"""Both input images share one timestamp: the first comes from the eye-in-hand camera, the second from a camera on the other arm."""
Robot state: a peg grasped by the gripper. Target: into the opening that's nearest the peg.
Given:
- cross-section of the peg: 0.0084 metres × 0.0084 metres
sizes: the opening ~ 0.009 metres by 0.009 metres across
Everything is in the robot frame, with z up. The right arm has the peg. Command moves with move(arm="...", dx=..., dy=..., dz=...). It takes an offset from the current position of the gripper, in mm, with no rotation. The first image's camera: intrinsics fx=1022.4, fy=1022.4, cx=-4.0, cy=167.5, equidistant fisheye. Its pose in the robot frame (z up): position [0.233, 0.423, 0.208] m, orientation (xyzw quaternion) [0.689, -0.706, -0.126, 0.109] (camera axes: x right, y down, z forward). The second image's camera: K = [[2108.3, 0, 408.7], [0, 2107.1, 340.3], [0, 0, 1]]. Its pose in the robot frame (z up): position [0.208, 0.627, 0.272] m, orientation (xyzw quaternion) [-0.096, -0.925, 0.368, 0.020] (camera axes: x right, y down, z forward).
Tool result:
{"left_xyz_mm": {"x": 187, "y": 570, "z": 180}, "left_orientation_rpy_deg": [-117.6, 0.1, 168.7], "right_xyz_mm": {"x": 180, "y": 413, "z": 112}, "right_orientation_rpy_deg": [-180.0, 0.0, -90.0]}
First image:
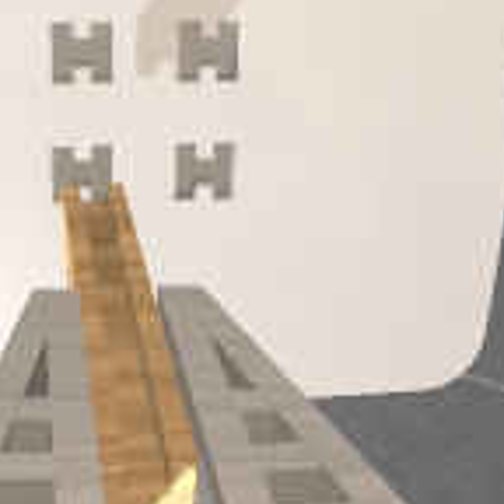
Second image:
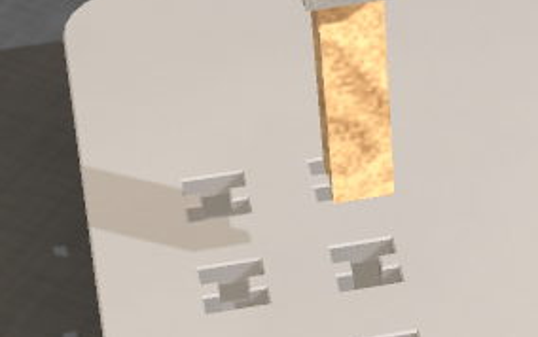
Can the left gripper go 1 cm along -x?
move(arm="left", dx=-10, dy=0, dz=0)

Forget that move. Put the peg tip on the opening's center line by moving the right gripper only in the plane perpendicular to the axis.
move(arm="right", dx=0, dy=0, dz=0)
